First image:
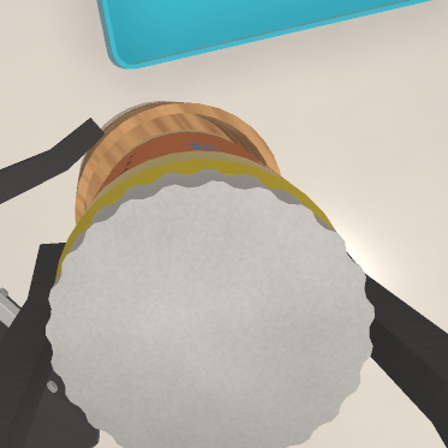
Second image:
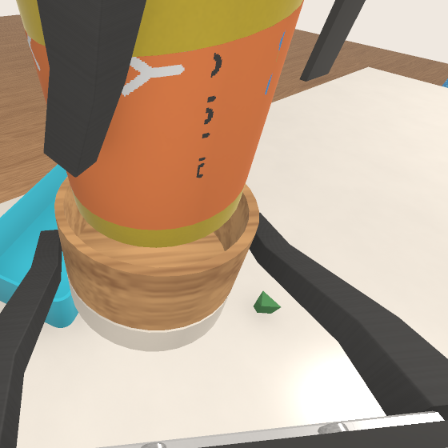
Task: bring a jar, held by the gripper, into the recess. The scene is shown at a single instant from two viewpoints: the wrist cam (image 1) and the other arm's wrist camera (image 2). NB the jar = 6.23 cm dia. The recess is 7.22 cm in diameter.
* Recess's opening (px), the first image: [180, 212]
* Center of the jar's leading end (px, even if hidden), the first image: [183, 217]
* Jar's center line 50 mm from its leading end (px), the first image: [191, 267]
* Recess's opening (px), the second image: [153, 196]
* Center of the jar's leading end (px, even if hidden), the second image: [154, 184]
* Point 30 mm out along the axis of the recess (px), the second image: [159, 125]
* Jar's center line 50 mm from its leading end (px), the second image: [154, 42]
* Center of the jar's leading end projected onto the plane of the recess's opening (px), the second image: [153, 196]
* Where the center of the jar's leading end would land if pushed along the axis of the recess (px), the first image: [180, 212]
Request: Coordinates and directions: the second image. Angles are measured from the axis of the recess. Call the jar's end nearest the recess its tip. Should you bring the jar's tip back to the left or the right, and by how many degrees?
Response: The left, 4°
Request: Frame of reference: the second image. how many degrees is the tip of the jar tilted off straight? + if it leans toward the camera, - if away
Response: -8°
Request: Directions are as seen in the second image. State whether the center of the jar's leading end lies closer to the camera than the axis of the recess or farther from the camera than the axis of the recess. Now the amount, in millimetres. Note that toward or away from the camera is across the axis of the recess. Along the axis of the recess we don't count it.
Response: 0 mm
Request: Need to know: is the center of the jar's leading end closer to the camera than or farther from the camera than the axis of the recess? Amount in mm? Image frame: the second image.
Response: 0 mm
